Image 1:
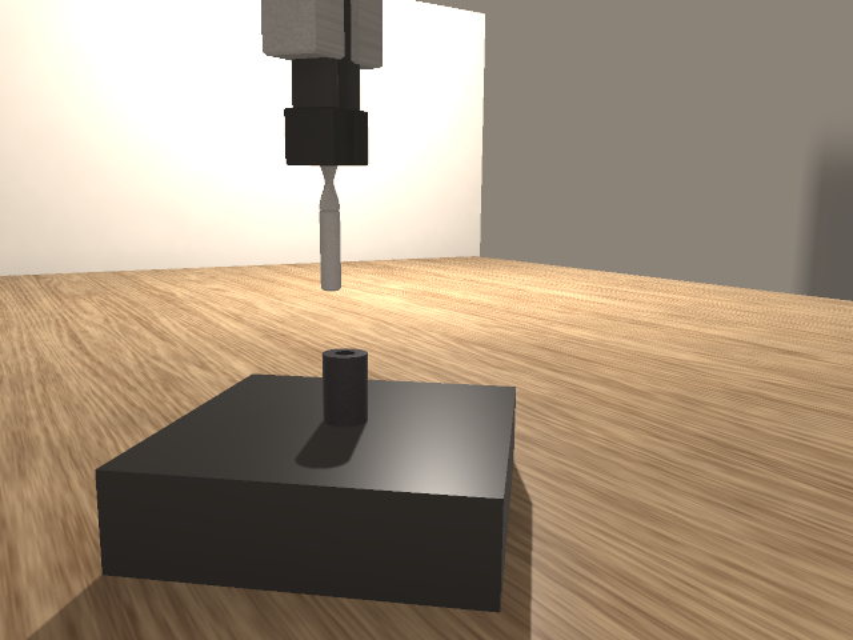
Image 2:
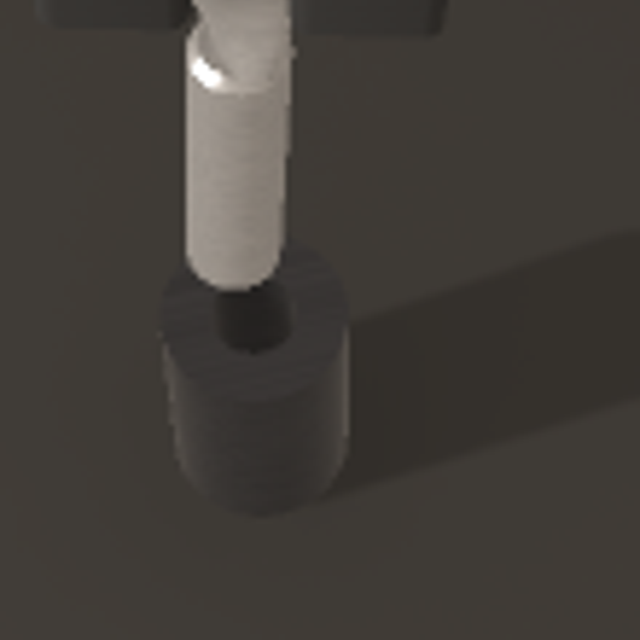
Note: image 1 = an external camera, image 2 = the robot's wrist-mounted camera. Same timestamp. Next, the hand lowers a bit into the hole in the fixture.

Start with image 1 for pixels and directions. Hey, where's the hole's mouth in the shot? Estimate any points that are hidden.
(345, 352)

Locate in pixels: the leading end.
(331, 289)

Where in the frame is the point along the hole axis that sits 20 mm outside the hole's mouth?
(344, 300)

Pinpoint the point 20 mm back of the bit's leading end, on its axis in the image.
(330, 236)

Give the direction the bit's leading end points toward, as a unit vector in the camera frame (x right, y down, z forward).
[-0.01, 0.98, 0.22]

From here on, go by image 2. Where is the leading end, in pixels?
(233, 252)

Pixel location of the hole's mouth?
(254, 314)

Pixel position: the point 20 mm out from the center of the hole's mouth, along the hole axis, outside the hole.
(247, 204)

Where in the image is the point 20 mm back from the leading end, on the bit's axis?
(237, 118)

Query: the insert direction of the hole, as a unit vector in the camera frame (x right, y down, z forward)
[0.03, 0.56, 0.83]

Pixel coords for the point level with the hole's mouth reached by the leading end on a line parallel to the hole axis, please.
(242, 378)

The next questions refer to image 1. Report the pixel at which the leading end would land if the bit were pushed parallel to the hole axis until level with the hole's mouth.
(331, 350)

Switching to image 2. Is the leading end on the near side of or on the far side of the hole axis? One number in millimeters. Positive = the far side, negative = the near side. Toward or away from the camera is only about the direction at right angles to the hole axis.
-6

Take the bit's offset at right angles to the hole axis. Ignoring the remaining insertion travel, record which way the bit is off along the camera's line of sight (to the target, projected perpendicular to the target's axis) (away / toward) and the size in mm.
Toward, 6 mm

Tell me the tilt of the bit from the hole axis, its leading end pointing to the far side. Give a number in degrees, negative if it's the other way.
-1

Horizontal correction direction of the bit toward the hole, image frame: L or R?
R

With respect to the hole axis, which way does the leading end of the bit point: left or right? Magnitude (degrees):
Left, 3 deg
